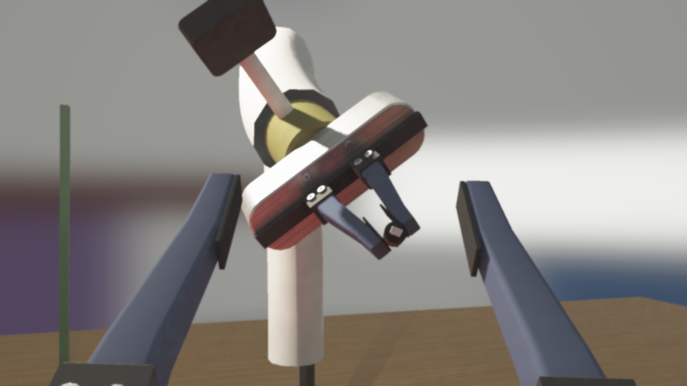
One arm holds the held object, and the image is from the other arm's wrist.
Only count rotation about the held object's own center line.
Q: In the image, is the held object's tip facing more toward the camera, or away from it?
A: toward

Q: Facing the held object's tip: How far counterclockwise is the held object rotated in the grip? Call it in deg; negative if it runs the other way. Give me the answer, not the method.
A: 29
